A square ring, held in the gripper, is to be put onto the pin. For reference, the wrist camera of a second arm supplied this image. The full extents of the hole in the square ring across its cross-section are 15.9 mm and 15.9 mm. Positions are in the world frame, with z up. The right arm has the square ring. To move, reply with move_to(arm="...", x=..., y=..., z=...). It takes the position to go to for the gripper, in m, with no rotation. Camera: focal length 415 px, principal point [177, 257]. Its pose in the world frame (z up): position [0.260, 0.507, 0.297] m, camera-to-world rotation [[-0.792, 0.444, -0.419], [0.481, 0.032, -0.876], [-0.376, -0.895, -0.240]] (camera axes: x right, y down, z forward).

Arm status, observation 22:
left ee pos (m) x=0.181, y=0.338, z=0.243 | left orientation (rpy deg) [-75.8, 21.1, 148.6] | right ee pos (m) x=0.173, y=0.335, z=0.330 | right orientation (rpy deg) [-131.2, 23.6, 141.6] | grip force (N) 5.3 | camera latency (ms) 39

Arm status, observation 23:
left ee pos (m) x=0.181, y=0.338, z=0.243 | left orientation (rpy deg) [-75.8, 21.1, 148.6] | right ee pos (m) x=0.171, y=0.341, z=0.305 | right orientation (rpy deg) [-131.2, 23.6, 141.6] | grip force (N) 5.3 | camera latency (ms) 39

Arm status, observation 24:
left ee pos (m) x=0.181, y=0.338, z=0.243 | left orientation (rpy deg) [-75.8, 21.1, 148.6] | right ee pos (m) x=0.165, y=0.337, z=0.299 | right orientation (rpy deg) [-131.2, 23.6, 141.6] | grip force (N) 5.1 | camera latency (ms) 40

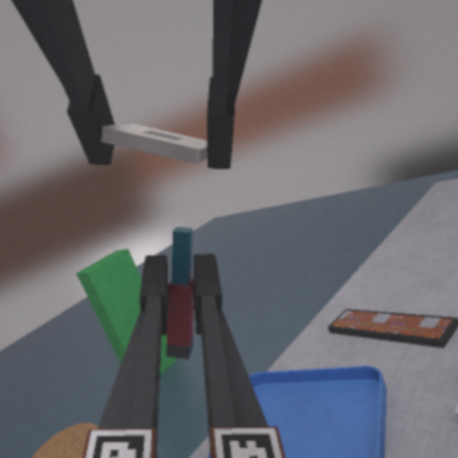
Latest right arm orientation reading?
[-131.2, 23.6, 141.6]
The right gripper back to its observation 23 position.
move_to(arm="right", x=0.171, y=0.341, z=0.305)
